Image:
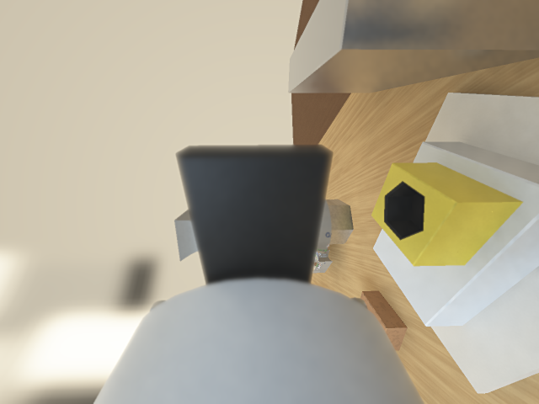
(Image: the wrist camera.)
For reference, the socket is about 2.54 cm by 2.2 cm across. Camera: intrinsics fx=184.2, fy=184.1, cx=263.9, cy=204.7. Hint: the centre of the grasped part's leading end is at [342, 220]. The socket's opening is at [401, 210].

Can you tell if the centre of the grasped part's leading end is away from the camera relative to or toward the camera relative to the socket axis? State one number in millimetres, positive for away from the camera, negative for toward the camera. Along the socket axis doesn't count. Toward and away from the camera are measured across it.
16.7
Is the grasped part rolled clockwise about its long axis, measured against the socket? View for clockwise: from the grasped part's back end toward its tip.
no
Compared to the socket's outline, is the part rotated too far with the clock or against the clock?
against
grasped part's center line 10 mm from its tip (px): [324, 221]
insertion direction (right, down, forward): [1.00, -0.01, 0.02]
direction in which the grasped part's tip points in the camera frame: [1.00, -0.01, 0.03]
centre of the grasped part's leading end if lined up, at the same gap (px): [358, 211]
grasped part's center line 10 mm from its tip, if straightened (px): [324, 221]
